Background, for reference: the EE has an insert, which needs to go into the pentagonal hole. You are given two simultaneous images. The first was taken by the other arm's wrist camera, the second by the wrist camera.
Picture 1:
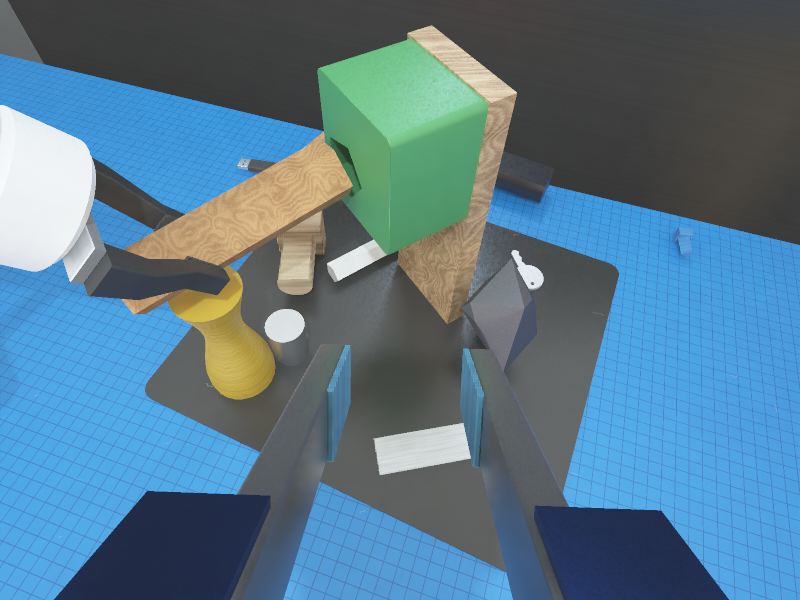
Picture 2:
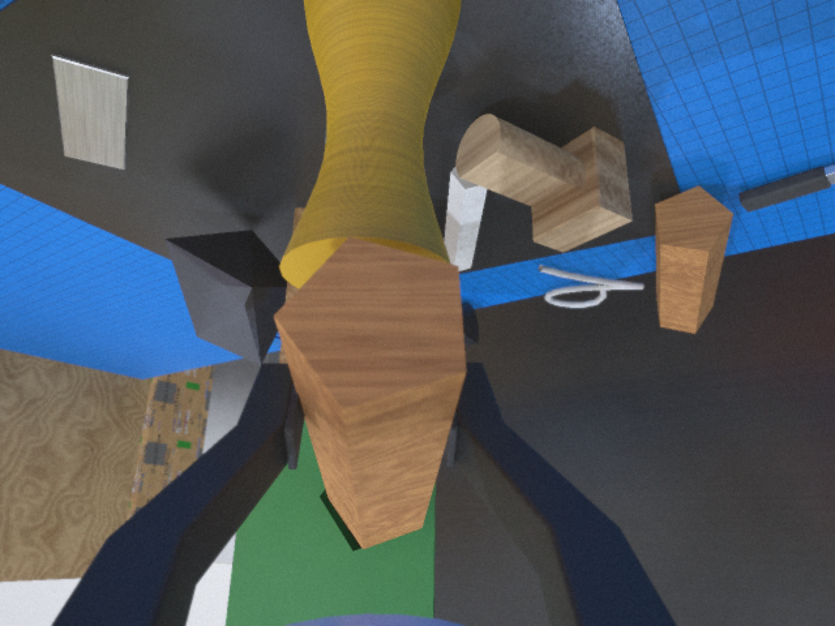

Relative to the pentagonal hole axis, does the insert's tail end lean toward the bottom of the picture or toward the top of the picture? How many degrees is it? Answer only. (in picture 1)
8° down
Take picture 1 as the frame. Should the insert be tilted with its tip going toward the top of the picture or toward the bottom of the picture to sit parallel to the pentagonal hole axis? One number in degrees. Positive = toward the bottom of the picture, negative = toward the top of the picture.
8
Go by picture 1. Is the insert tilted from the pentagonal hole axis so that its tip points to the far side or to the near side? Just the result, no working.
Near side
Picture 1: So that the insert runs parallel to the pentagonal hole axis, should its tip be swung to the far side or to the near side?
Far side
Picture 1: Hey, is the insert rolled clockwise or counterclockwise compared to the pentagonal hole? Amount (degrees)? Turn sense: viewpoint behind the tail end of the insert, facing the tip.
2° counterclockwise
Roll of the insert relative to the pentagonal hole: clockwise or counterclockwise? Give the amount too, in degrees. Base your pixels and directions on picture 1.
2° counterclockwise
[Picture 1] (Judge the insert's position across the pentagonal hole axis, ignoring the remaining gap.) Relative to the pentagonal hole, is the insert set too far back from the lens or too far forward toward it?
Too far back from the lens, 2 mm.
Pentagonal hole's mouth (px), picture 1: (344, 168)
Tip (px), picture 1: (337, 167)
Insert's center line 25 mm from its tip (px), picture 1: (302, 187)
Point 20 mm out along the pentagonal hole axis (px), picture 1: (316, 179)
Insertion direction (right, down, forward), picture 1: [0.84, -0.43, 0.33]
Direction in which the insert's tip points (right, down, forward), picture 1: [0.83, -0.53, 0.17]
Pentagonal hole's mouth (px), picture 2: (372, 497)
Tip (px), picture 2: (379, 497)
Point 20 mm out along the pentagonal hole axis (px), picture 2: (371, 495)
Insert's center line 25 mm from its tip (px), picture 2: (379, 480)
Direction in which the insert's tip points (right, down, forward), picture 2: [-0.05, 0.51, 0.86]
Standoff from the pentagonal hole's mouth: 4 mm
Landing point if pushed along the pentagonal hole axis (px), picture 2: (379, 498)
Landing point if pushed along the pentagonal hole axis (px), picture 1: (342, 165)
